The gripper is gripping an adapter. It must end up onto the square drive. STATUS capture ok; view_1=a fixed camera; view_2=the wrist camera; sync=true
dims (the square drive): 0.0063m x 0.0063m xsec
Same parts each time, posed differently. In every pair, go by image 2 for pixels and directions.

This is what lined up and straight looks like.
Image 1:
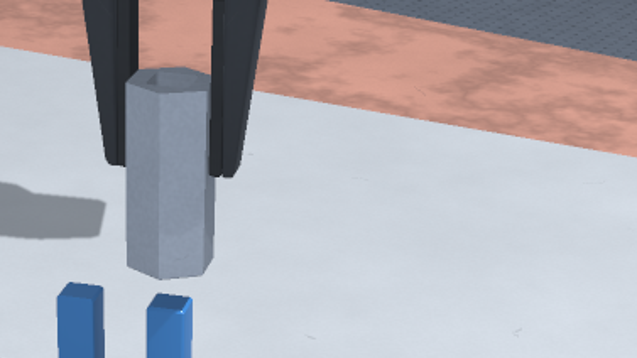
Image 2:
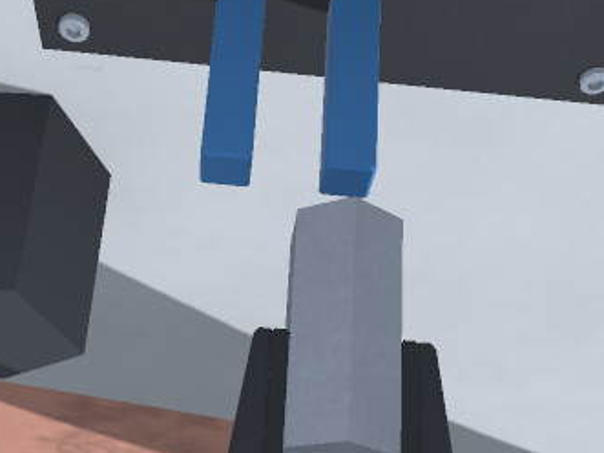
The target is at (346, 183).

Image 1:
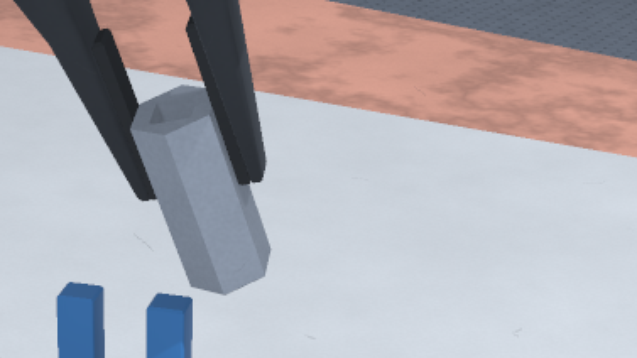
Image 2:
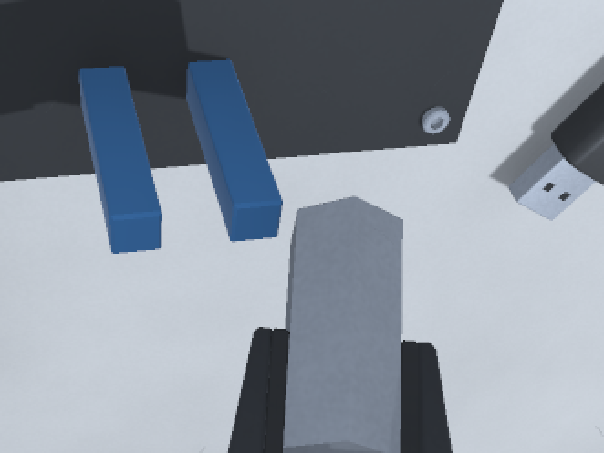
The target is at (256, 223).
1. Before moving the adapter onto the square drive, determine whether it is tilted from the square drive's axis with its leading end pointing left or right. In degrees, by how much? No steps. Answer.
right, 19.9°

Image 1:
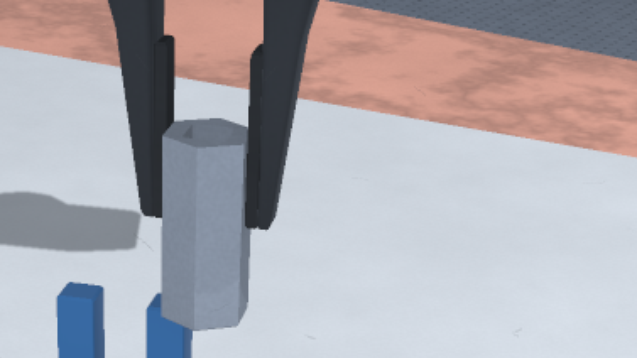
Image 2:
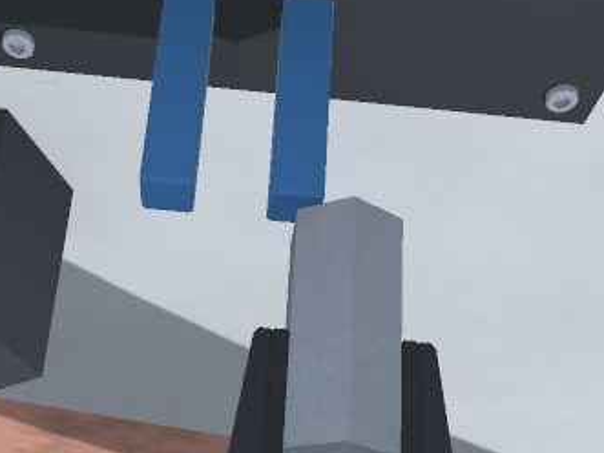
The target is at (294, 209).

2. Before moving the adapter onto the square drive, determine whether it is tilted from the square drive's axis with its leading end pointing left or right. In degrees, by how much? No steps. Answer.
0.0°

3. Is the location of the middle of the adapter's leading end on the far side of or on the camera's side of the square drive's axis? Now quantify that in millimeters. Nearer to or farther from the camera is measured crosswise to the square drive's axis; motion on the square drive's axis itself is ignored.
far side, 3.6 mm

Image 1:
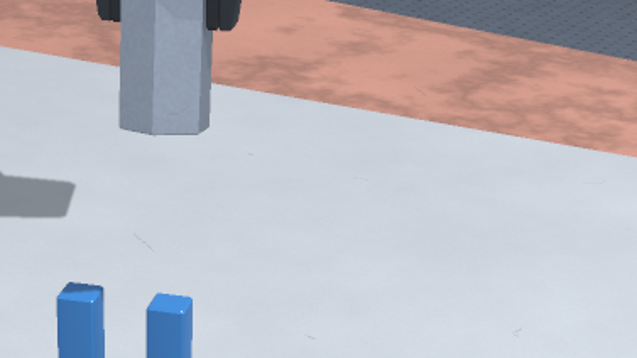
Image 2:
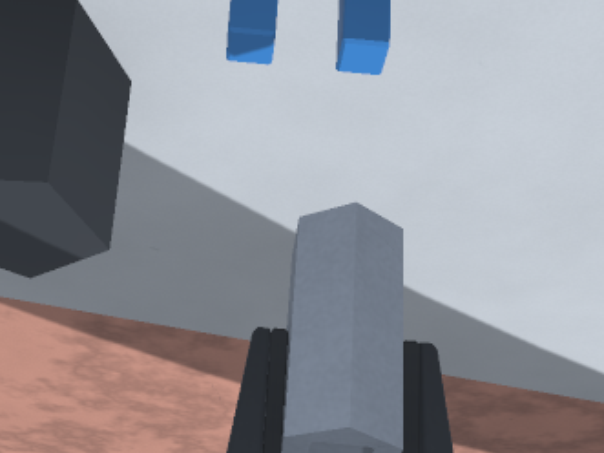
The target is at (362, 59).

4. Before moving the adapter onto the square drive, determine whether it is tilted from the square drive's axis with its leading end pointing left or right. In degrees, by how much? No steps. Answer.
0.0°

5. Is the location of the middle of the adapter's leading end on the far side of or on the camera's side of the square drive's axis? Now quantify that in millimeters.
camera's side, 1.5 mm

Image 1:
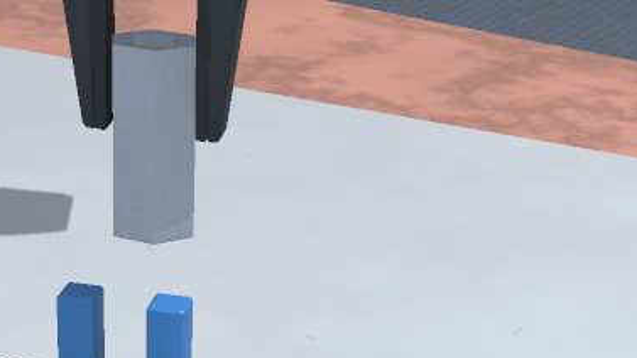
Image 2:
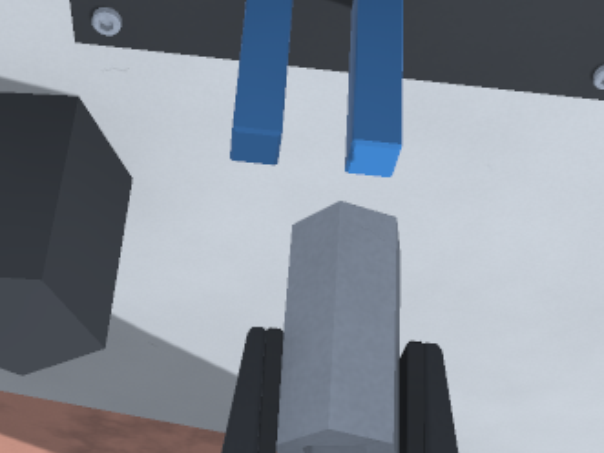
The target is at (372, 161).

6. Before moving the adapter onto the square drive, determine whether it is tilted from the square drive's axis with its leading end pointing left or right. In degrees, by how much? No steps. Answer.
right, 0.2°

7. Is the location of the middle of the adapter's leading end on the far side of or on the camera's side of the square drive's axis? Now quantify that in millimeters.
camera's side, 0.3 mm

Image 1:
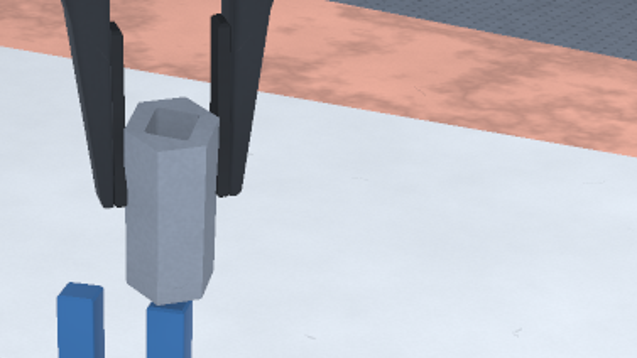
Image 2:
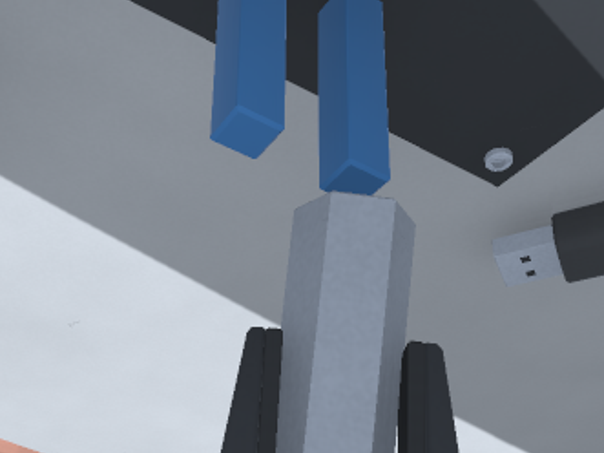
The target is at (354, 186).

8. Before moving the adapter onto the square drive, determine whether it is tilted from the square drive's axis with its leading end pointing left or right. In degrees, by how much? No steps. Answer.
right, 6.9°

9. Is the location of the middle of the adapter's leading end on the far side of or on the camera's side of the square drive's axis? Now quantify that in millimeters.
far side, 0.1 mm
